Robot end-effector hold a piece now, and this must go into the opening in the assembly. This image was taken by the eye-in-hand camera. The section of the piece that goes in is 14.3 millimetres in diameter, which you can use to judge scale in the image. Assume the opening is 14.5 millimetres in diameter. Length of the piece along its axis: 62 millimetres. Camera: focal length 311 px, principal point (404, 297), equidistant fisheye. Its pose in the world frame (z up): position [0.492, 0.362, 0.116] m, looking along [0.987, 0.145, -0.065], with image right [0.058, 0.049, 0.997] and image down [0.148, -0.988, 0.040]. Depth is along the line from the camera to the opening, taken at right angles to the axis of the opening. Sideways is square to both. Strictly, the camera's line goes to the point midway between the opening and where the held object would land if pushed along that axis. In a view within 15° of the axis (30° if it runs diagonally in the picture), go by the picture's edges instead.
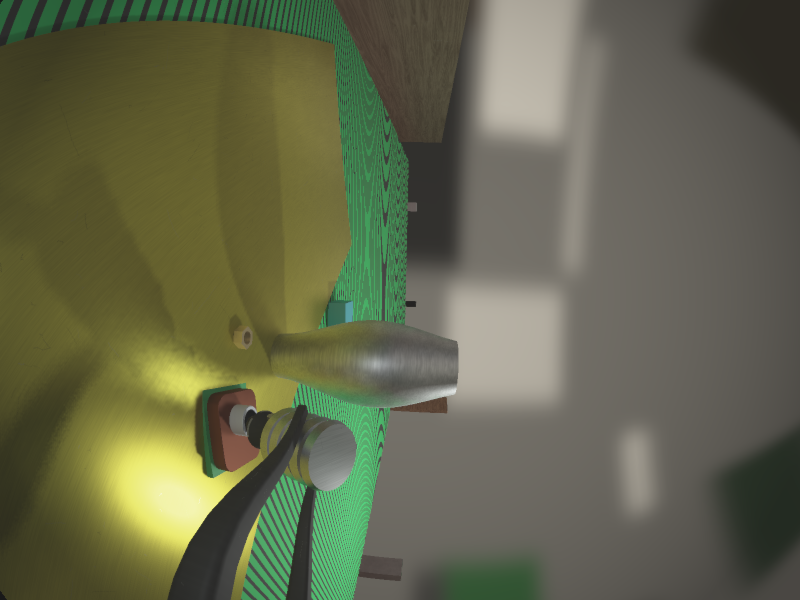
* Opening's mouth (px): (251, 421)
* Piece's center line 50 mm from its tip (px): (315, 451)
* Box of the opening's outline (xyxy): [244, 409, 257, 433]
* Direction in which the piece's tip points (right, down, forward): [-0.87, 0.04, 0.49]
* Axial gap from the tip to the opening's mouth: 4.3 mm
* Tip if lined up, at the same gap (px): (257, 422)
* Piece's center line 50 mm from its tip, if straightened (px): (337, 432)
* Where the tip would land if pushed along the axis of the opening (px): (249, 425)

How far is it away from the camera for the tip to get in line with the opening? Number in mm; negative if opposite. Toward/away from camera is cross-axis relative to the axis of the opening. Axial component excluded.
1.9

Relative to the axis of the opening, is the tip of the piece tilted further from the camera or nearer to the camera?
Further

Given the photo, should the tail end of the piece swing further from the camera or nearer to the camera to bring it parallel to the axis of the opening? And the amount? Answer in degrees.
Further, 24.0 deg

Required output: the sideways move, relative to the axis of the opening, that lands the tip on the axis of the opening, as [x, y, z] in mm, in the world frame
[2.5, 1.9, -0.2]

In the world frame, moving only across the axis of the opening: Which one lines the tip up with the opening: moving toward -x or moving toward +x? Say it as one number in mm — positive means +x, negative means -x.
2.5

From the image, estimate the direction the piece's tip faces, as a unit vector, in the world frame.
[0.44, -0.01, -0.90]

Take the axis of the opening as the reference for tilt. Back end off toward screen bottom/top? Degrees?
Toward screen bottom, 10.9°

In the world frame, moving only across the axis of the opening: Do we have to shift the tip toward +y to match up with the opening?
Yes
